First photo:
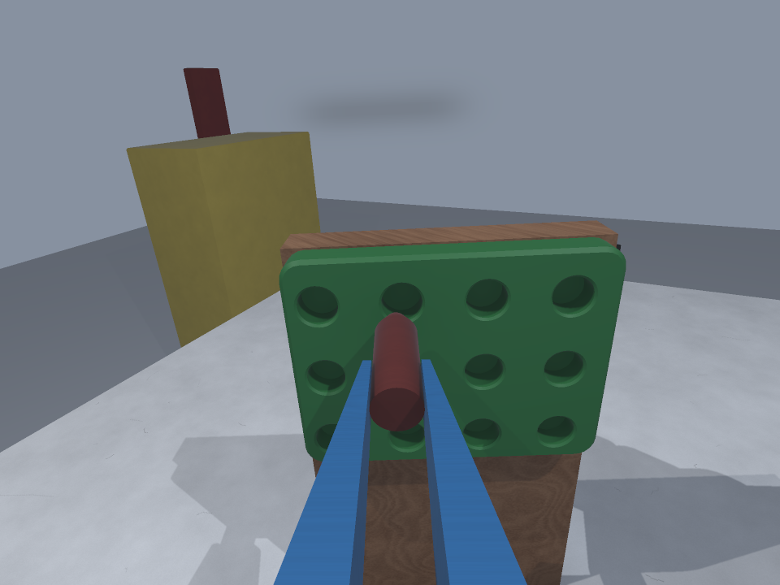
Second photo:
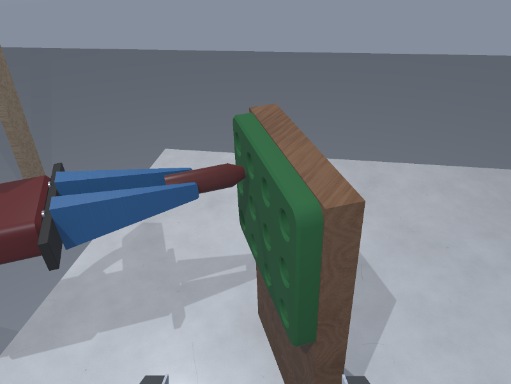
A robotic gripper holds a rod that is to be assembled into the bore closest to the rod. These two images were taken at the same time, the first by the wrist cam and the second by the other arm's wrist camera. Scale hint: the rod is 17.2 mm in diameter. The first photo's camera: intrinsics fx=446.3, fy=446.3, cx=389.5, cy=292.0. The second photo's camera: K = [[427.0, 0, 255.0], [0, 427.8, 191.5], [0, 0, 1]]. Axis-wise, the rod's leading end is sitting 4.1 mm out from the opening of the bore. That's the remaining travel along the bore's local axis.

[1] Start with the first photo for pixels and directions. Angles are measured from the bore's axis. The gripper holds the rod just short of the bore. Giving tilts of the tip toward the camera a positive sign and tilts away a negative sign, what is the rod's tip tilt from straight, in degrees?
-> +1.8°

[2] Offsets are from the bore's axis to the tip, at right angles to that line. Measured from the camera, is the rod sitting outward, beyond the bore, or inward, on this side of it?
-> Outward

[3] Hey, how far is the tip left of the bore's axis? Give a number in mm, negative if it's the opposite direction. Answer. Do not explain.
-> 3

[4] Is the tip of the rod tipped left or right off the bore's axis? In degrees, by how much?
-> 0.0°
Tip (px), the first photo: (395, 321)
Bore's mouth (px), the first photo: (401, 303)
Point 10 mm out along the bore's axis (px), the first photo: (402, 314)
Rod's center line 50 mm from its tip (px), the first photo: (396, 399)
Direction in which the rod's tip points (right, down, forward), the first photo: [0.00, -0.44, 0.90]
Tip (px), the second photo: (243, 172)
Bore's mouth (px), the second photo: (250, 165)
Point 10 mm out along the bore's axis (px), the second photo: (236, 168)
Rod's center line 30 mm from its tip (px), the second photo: (202, 180)
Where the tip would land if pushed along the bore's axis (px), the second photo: (249, 171)
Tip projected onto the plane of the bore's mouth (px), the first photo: (395, 316)
